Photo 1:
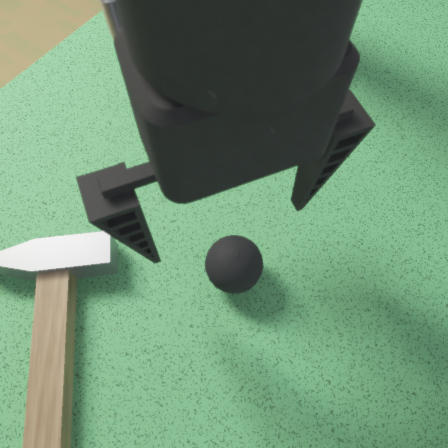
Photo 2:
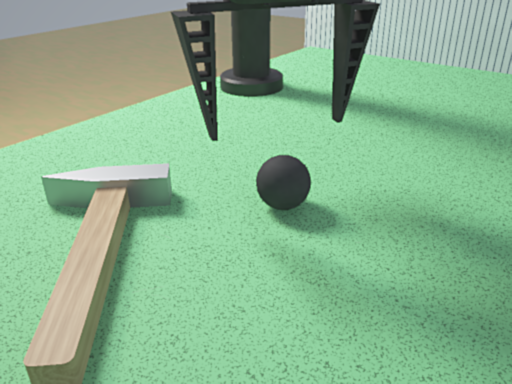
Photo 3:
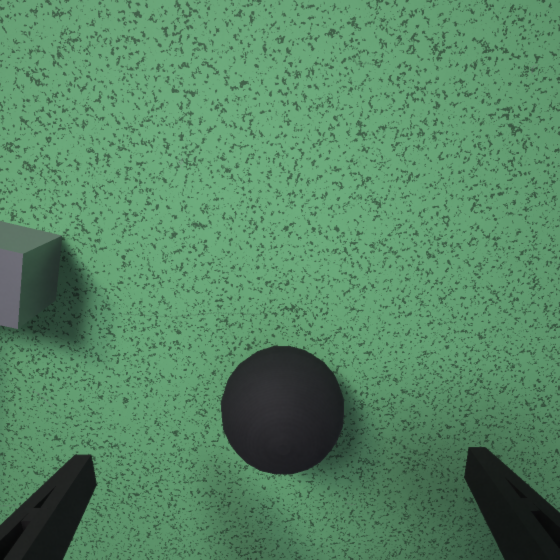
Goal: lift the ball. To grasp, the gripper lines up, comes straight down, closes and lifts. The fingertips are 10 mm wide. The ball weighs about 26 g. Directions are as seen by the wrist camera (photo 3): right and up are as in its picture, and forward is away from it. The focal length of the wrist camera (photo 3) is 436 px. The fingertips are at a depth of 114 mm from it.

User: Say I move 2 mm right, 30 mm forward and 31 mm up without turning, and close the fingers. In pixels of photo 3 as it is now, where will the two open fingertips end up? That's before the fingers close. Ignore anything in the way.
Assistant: (139, 335) and (434, 330)

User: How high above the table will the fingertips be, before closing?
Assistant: 24 mm

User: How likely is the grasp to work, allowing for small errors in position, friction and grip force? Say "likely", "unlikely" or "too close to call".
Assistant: unlikely

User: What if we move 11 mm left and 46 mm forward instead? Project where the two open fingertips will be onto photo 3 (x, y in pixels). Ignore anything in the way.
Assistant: (119, 414) and (383, 409)

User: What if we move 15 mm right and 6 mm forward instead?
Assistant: (158, 460) and (511, 453)
